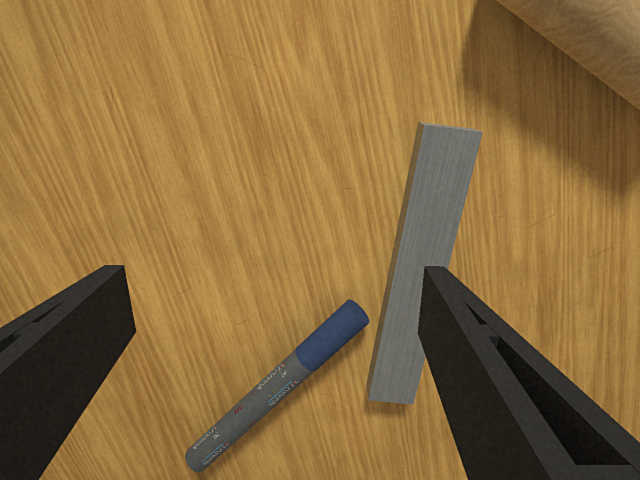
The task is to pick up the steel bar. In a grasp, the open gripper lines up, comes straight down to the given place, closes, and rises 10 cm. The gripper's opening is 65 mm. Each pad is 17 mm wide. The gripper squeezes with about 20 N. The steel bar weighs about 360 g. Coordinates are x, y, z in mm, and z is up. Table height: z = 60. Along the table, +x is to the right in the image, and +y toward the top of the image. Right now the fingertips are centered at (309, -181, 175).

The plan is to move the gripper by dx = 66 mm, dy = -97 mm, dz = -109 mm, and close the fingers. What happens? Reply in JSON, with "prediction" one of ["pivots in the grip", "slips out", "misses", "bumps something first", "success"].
{"prediction": "success"}

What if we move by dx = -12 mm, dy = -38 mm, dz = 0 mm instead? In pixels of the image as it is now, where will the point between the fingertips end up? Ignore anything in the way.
(233, 430)

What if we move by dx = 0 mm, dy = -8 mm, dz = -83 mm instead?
(296, 217)
